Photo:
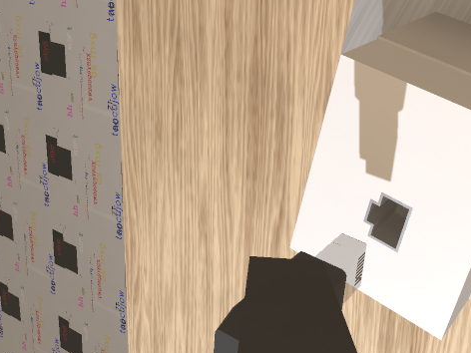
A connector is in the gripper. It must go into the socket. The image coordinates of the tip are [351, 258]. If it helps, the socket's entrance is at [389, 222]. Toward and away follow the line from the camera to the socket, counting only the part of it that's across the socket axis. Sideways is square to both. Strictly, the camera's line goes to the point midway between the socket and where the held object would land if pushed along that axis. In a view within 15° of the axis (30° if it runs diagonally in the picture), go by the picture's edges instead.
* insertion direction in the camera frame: [0.56, -0.22, 0.79]
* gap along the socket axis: 16 mm
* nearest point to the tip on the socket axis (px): [361, 249]
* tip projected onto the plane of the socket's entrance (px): [380, 231]
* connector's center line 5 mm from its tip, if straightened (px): [341, 268]
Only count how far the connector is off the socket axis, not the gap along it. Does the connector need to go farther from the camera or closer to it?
Closer to the camera, by 4 mm.
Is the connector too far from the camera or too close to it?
Too far from the camera, by 4 mm.
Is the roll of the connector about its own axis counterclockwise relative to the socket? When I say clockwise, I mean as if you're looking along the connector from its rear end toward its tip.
yes
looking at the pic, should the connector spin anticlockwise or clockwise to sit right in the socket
clockwise
